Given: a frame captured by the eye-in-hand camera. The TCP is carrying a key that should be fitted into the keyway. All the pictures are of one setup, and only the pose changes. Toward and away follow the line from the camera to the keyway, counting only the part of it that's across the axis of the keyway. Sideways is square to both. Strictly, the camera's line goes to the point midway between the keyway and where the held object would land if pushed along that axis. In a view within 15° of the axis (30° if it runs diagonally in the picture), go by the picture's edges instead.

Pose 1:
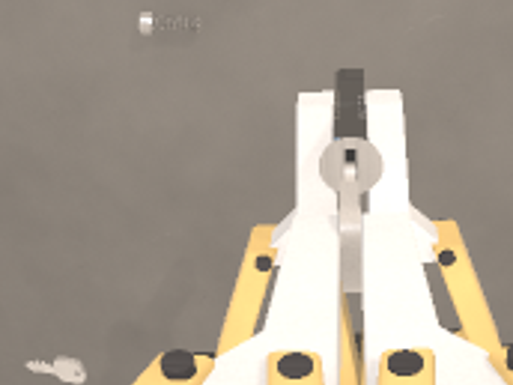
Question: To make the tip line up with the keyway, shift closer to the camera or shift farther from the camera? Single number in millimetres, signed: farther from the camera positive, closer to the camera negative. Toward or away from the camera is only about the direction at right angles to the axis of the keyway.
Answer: 0.0
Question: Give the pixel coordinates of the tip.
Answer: [351, 167]
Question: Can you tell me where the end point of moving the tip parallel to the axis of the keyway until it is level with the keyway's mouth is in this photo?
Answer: [351, 166]

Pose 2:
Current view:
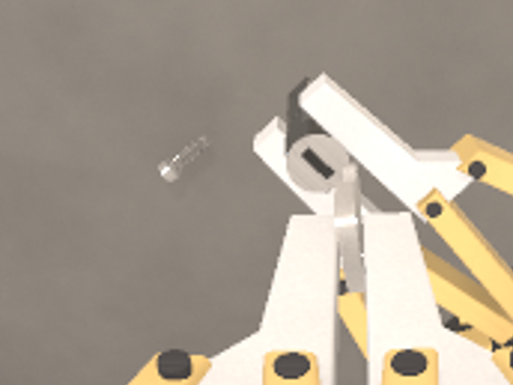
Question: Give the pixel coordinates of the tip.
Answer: [351, 167]
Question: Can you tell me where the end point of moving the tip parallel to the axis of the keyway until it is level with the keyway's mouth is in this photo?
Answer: [350, 160]

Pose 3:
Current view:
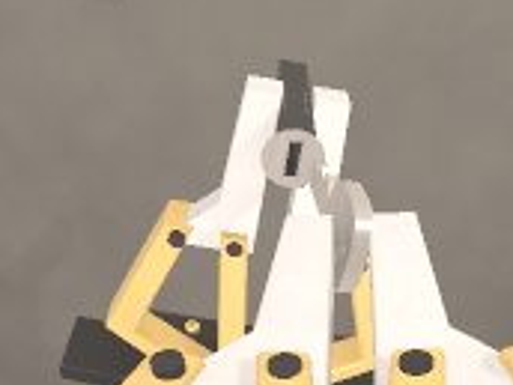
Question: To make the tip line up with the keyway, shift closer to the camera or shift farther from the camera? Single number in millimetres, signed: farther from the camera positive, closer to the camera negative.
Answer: -1.6
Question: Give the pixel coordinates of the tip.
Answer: [317, 166]
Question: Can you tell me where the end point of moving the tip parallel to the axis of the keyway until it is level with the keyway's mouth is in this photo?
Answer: [317, 163]

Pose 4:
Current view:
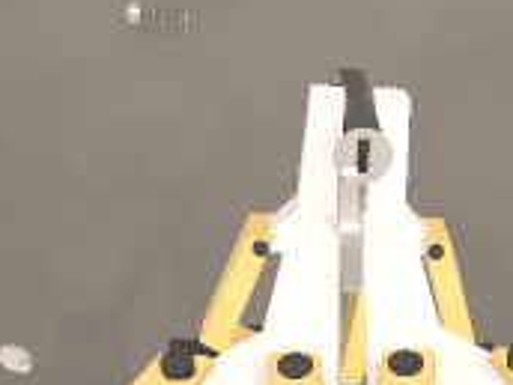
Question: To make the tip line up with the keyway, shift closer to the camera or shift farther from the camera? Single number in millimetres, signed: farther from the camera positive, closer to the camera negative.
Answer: 2.2
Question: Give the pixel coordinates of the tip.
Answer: [351, 167]
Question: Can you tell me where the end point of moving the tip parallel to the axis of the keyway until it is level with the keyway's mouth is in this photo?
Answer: [348, 150]

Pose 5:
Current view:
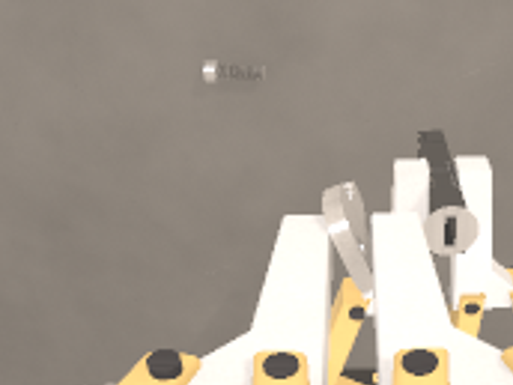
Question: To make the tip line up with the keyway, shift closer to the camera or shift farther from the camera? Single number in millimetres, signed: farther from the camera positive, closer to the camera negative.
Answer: 20.7
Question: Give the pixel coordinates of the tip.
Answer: [351, 187]
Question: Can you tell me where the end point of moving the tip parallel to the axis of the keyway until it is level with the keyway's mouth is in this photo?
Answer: [351, 171]

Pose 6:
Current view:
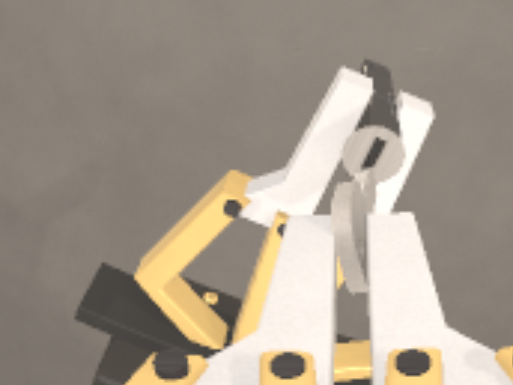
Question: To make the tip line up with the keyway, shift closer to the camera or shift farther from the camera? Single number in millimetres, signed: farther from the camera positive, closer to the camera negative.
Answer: -2.3
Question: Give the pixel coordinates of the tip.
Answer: [368, 173]
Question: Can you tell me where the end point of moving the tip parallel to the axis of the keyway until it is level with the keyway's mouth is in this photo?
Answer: [367, 164]

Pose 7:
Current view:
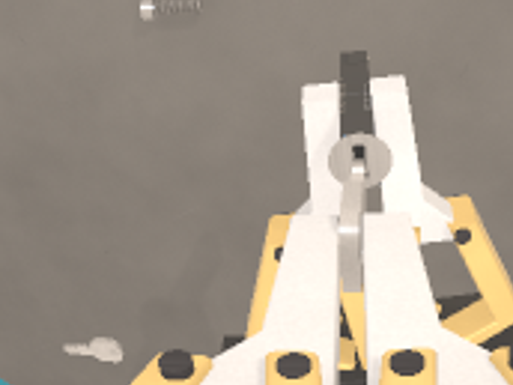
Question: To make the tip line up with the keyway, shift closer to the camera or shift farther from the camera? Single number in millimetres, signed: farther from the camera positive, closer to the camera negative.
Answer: -0.1
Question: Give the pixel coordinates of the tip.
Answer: [360, 165]
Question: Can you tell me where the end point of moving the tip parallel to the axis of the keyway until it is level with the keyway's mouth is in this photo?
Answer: [360, 161]

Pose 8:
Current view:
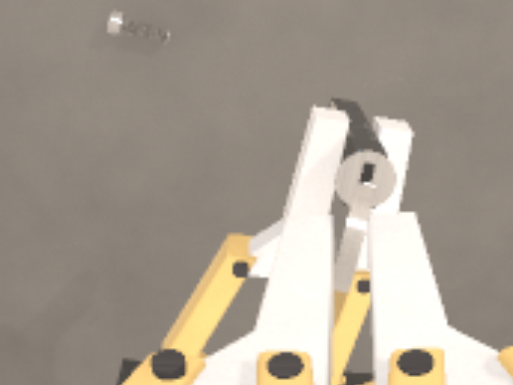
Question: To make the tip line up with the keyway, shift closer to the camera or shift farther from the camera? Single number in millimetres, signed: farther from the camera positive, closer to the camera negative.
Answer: 0.1
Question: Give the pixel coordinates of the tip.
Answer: [369, 188]
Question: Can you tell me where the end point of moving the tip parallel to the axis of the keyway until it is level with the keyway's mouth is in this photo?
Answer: [365, 180]
